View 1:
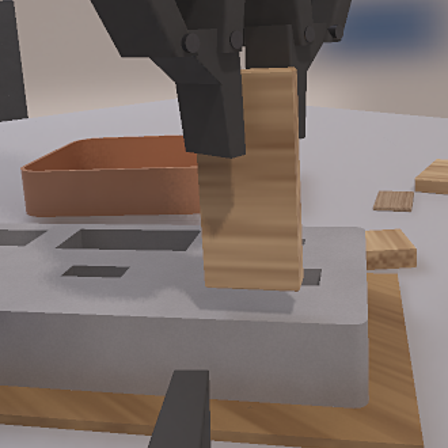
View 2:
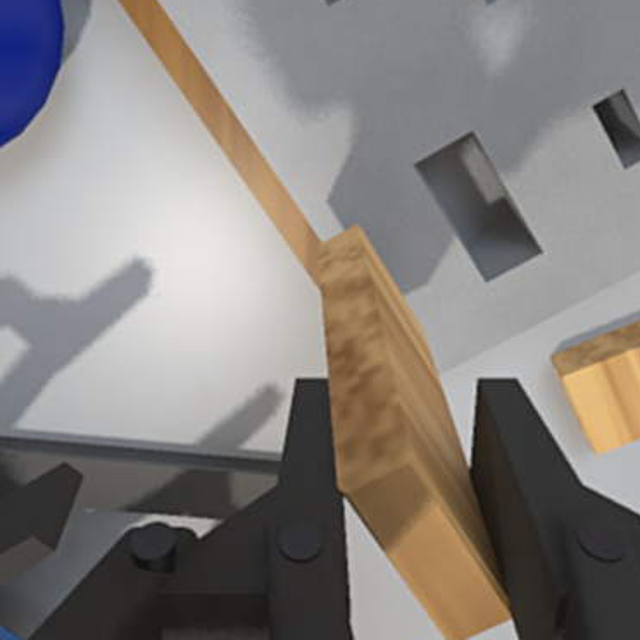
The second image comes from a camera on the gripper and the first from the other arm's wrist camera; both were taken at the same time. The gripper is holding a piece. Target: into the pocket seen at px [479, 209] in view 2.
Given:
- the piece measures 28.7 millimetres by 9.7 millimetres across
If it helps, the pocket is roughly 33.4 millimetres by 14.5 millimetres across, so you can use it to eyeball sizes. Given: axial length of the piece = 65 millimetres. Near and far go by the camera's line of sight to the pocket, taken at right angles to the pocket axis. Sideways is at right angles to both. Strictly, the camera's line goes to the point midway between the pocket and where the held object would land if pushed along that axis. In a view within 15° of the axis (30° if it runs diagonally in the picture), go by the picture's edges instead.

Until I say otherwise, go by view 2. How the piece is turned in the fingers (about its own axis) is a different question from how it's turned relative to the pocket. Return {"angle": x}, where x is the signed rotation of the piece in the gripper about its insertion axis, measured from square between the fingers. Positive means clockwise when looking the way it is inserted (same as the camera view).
{"angle": -30}
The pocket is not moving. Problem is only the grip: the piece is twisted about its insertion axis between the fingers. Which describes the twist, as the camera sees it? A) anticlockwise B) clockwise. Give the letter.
A
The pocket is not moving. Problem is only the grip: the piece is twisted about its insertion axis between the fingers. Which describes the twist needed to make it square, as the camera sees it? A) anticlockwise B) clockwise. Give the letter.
B
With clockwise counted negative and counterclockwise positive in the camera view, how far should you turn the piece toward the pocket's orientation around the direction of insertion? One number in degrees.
+2°
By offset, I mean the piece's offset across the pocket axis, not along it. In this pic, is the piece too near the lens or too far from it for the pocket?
Too far
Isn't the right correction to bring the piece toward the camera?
Yes
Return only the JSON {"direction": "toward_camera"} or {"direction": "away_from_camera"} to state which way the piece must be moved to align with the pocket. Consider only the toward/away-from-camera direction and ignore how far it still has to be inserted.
{"direction": "toward_camera"}
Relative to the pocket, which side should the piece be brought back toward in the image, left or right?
Right
